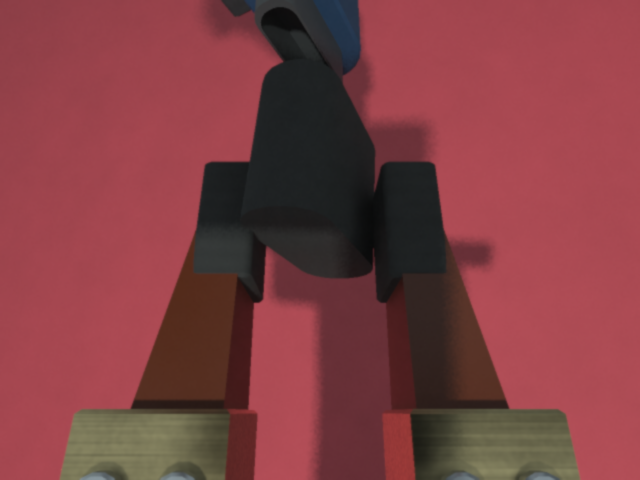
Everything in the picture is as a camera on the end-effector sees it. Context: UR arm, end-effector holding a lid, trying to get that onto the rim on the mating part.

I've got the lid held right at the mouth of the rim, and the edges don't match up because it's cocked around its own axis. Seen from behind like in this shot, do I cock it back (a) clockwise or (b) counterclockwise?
b
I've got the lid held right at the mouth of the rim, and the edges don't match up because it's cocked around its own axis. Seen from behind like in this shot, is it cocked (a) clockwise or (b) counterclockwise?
a
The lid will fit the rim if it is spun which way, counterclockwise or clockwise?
counterclockwise
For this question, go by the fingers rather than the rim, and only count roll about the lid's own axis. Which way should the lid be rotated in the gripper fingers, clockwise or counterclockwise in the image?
Clockwise
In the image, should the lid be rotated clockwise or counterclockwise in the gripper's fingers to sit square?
clockwise
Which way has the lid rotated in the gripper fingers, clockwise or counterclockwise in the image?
Counterclockwise
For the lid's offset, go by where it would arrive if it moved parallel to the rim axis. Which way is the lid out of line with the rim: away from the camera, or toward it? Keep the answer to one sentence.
It is out of line away from the camera.
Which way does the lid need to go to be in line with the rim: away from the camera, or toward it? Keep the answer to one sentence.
It needs to go toward the camera.
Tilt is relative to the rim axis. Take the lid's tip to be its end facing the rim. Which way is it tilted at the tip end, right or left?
right
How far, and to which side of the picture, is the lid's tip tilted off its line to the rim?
3.9° to the right
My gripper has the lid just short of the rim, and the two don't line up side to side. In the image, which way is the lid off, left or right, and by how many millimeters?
Right, 3.9 mm
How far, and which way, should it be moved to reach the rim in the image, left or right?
3.9 mm left
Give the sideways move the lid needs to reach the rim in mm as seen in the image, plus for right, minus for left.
-3.9 mm
